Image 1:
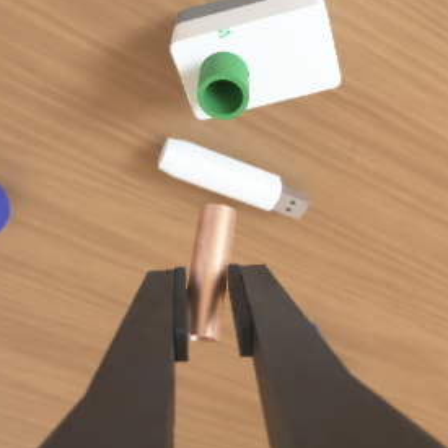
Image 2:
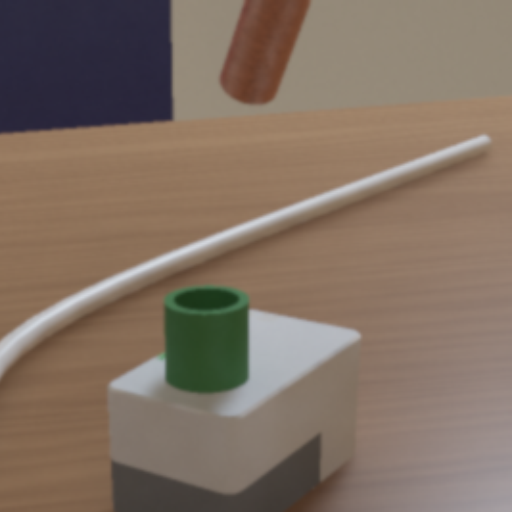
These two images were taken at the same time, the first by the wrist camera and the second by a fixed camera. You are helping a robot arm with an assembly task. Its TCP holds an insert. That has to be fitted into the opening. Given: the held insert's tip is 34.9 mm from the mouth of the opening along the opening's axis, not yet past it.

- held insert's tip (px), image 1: [218, 210]
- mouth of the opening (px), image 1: [223, 97]
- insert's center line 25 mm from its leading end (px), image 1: [202, 319]
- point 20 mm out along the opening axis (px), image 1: [221, 138]
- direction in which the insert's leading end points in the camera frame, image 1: [0.11, -0.92, 0.37]
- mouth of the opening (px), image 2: [206, 299]
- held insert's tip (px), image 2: [248, 84]
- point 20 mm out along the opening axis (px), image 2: [205, 175]
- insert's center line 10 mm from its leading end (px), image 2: [268, 27]
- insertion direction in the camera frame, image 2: [0.05, 0.90, 0.44]
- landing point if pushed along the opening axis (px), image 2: [246, 316]
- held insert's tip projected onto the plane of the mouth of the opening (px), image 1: [221, 130]
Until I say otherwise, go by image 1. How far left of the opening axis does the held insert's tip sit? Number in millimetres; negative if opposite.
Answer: 0
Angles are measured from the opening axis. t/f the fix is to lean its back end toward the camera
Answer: true
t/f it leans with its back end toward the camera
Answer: false
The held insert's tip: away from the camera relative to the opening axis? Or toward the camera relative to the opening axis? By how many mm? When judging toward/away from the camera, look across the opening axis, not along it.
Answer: away, 10 mm
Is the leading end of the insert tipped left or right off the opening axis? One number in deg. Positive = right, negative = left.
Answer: 5
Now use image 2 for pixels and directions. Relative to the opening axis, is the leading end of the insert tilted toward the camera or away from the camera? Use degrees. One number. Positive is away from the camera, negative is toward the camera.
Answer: 29
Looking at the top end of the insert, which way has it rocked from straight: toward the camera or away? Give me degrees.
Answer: Toward the camera, 29°
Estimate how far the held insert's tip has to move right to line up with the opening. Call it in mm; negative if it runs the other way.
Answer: -6
